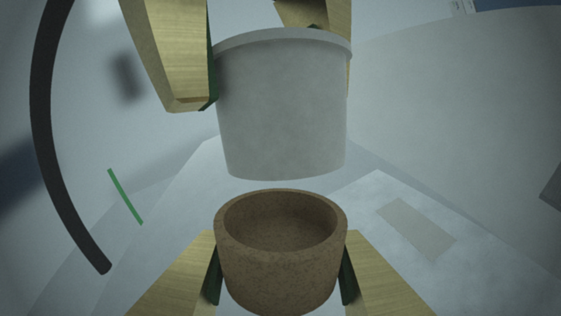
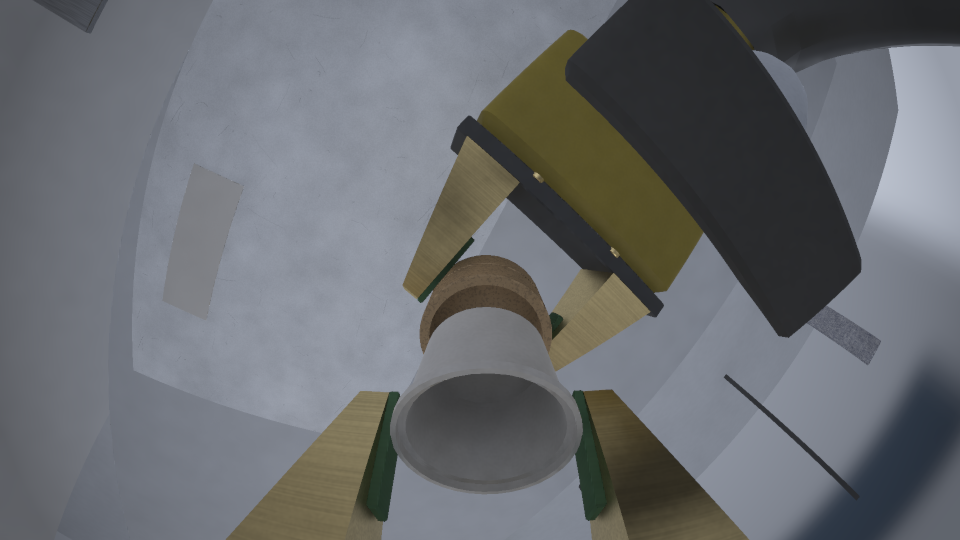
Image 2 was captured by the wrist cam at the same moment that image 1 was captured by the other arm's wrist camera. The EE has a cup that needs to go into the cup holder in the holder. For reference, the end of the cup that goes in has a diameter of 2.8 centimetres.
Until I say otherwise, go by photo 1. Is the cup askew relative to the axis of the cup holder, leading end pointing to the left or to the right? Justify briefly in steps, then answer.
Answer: Leading end at (286, 163)
20 mm back along its center line: (279, 79)
If it were straight, that would be at (286, 78)
The difference has a component of 7.4 px to the left
At about 4.38 px/mm, that's 7.4 / 4.38 = 1.7 mm
Its back end leans asin(1.7 / 20) = 5° that way, so its leading end points to the right
=> Right

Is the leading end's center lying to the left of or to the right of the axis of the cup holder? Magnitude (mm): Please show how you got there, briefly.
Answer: Leading end at (286, 163), cup holder at (280, 214)
Gap along the axis ≈ 15.3 mm
Pushed straight in, it lands at (285, 217)
Its miss has a component of 5.1 px to the right
Scale that way ≈ 3.7 px/mm
Offset = 5.1 / 3.7 = 1.4 mm
=> Right, 1.4 mm

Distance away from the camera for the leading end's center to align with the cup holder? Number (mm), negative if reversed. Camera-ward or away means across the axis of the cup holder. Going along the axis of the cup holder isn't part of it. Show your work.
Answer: Photo 1: leading end at (286, 163), cup holder at (280, 214)
Photo 2: leading end at (486, 359), cup holder at (485, 339)
Let g be the gap along the axis, d the offset away from photo 1's camera, and s the offset to the right in photo 1
s ≈ 1.4 mm
In photo 1 it looks 12.2 mm out along the axis: 0.85 g + 0.52 d - 0.01 s = 12.2
In photo 2 it looks 0.0 mm across the axis (right is positive): -0.68 d - 0.73 s = 0.0
Solving: g = 15.3 mm, d = -1.5 mm
=> +1.5

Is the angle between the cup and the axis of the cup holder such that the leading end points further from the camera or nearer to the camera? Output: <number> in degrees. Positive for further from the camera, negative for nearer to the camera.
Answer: -5
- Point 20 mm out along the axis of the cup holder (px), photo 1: (280, 142)
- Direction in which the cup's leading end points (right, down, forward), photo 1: [0.08, 0.98, 0.19]
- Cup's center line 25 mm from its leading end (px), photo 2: (486, 440)
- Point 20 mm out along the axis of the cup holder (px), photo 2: (486, 377)
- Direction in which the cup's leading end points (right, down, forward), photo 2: [0.01, -0.38, 0.93]
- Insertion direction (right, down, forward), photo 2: [0.01, -0.26, 0.97]
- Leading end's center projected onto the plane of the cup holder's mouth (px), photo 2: (485, 332)
